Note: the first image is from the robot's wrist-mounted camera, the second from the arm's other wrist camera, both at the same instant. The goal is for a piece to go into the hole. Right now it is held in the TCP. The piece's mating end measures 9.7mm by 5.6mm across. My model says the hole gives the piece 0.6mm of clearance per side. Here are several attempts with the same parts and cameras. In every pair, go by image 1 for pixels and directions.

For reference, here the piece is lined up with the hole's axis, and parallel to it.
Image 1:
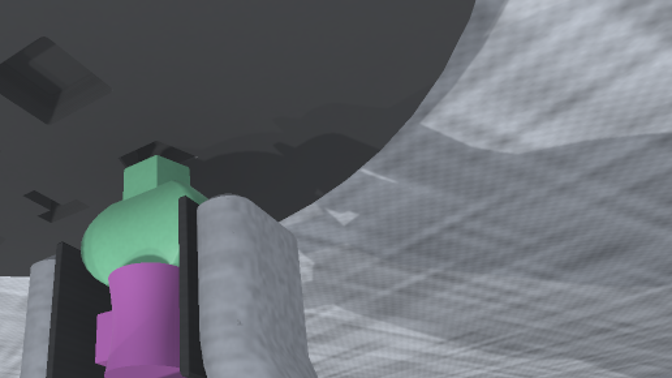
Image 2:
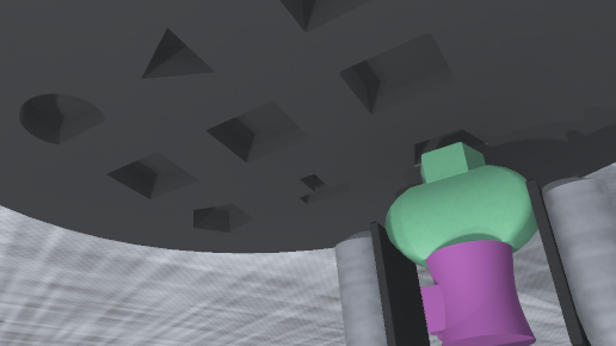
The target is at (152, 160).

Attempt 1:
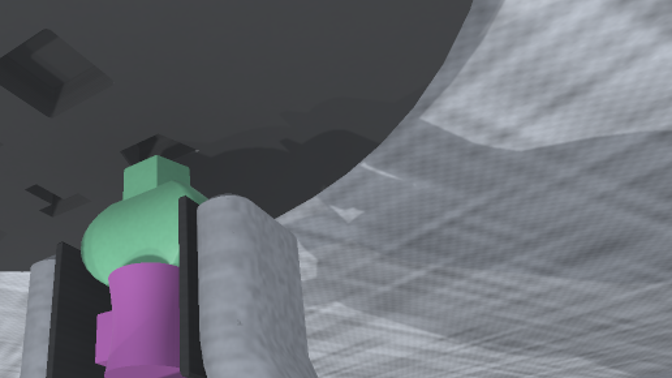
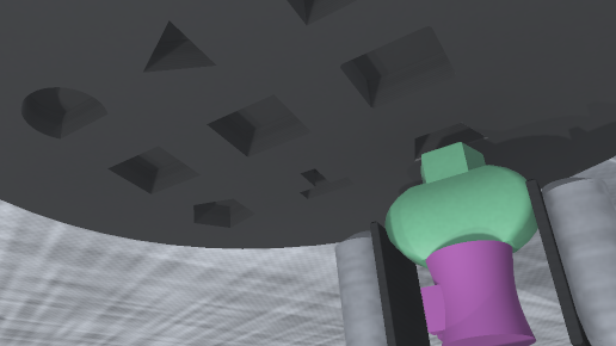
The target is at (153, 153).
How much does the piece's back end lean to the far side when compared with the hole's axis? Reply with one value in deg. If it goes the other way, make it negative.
0
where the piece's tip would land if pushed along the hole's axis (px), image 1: (152, 153)

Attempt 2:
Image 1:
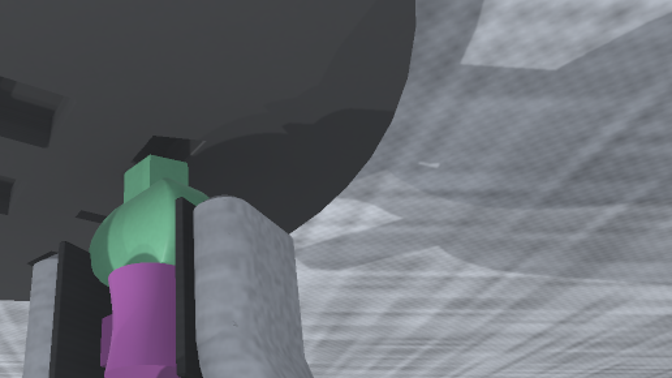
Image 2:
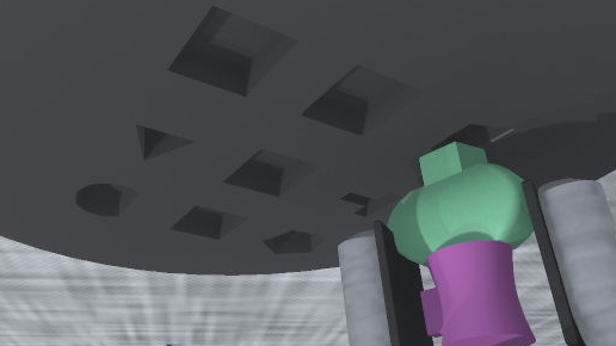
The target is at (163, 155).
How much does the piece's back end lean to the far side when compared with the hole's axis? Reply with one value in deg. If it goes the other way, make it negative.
0
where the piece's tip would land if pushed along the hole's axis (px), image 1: (152, 168)

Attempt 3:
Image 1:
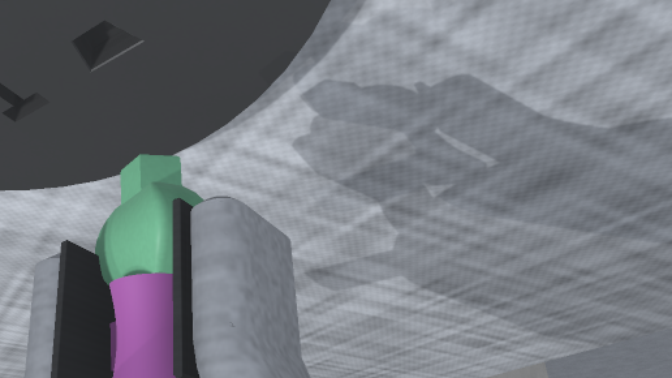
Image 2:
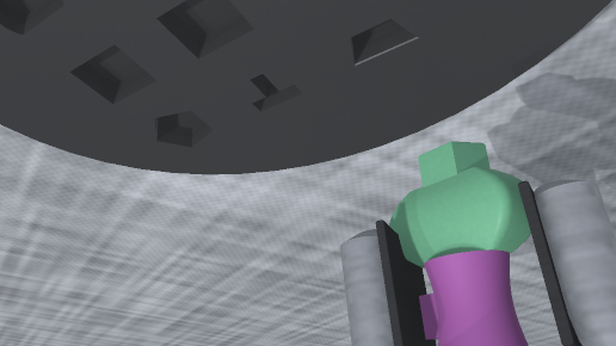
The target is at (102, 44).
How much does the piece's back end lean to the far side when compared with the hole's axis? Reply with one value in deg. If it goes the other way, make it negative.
10
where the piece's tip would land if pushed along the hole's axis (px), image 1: (151, 47)

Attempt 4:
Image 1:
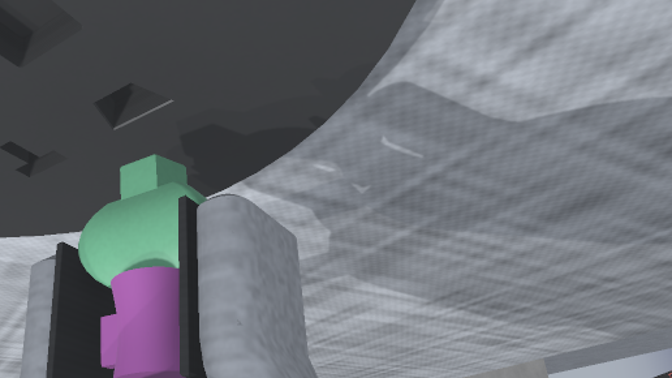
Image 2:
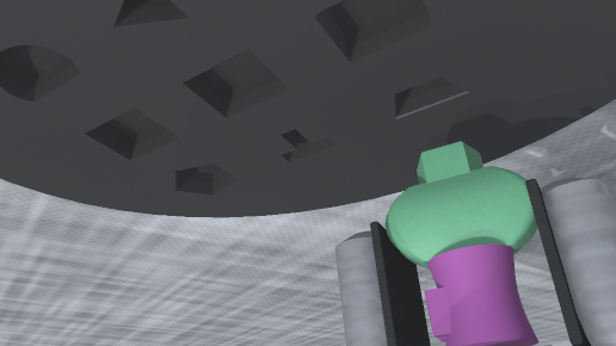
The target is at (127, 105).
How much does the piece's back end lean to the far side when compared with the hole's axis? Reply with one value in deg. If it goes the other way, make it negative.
2
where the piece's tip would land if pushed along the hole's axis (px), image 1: (147, 118)

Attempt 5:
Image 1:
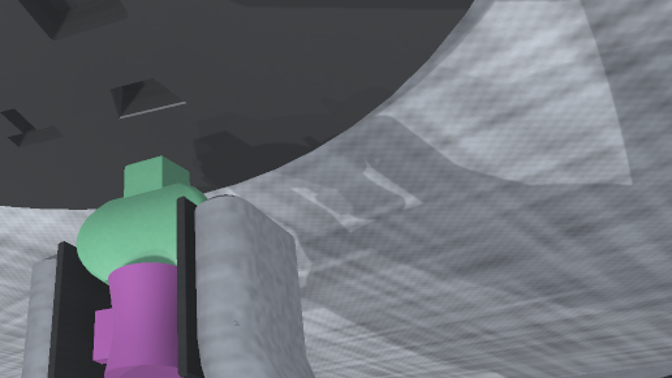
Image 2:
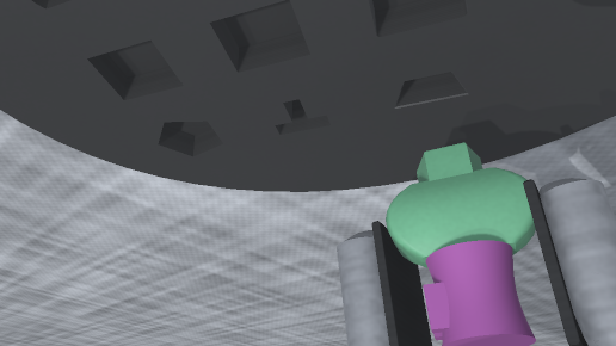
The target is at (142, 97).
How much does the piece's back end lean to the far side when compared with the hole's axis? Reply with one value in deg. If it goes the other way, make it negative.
-2
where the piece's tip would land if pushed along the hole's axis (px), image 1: (157, 107)
